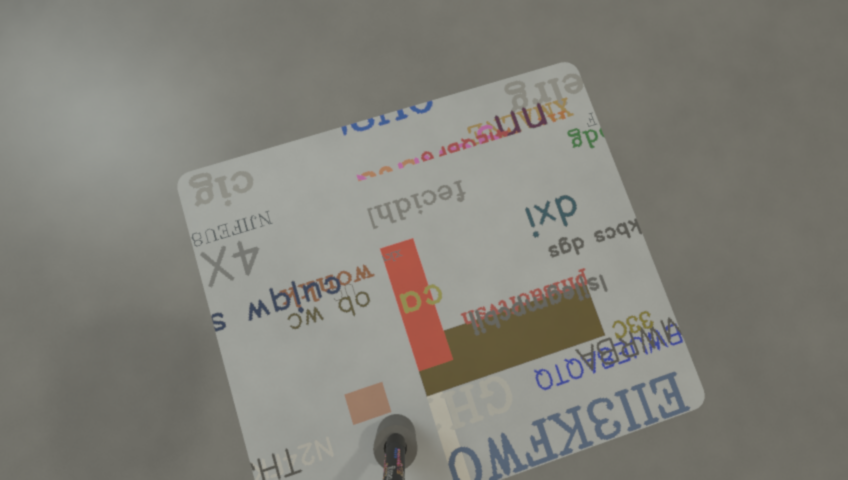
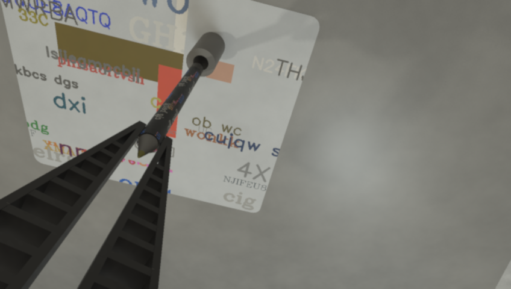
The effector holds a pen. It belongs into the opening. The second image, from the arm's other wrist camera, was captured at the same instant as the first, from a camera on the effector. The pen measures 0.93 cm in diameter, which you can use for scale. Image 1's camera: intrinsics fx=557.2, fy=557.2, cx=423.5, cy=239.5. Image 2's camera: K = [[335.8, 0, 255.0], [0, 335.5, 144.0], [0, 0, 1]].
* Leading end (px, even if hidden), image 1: [395, 441]
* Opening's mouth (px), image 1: [395, 448]
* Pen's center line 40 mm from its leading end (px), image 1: [393, 477]
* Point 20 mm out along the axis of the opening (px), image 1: [394, 456]
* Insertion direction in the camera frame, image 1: [-0.04, 0.17, 0.99]
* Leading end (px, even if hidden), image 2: [197, 68]
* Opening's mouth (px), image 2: [200, 62]
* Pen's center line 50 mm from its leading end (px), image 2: [184, 88]
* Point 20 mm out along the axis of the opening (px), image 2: [193, 73]
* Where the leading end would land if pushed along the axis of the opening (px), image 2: [198, 66]
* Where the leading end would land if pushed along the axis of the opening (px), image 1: [396, 440]

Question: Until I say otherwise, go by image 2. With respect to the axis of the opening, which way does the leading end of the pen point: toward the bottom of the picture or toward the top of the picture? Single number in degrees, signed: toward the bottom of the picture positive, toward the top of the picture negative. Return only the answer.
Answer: 9

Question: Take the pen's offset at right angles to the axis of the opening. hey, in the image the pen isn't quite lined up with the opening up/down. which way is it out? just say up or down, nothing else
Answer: down

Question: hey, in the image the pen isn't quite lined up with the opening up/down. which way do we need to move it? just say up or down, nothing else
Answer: up

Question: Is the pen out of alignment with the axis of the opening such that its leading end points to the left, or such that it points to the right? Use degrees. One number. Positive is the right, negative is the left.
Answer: -6
